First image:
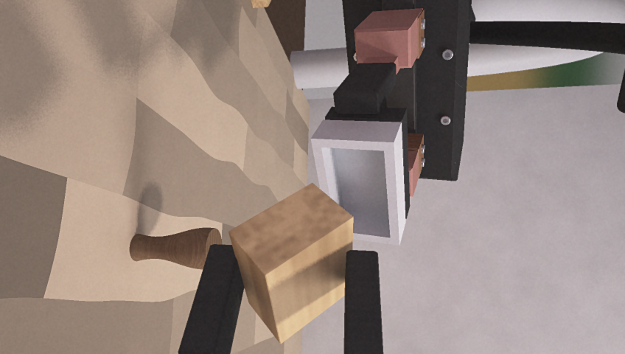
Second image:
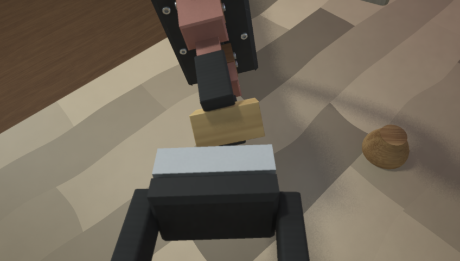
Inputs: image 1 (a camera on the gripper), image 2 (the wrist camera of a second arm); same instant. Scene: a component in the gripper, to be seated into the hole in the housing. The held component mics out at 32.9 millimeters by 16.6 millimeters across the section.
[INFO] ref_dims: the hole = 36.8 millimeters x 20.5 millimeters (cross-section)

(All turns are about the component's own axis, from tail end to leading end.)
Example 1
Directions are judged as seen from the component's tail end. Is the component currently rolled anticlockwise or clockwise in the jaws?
anticlockwise

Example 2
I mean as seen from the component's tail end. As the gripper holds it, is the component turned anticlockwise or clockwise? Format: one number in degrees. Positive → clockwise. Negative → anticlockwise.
-2.5
